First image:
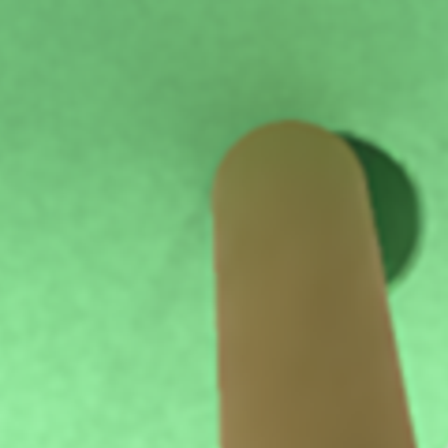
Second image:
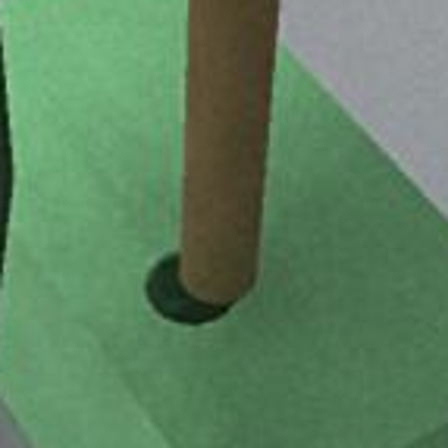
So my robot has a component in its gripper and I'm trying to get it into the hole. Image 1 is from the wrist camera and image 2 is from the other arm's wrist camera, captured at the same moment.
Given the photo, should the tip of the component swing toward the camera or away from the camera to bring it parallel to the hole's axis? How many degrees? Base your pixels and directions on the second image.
Away, 1°
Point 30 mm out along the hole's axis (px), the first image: (379, 439)
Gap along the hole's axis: 0.2 mm
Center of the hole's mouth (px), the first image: (333, 225)
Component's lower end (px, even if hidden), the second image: (218, 275)
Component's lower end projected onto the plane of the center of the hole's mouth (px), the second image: (218, 276)
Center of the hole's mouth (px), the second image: (192, 286)
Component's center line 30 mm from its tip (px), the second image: (229, 87)
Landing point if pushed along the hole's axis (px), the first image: (288, 193)
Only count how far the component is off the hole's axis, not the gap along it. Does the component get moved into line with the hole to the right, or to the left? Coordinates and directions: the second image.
left
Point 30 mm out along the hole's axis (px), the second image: (196, 102)
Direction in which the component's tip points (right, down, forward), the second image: [-0.03, 0.67, 0.74]
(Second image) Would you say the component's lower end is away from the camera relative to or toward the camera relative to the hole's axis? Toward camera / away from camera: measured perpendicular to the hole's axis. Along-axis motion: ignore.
Away
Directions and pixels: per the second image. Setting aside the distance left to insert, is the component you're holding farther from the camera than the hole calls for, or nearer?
Farther
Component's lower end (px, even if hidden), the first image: (288, 194)
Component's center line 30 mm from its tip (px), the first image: (312, 404)
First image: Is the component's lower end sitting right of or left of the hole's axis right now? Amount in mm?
Left, 2.2 mm
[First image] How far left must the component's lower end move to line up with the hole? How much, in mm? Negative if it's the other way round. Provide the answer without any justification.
-2.2
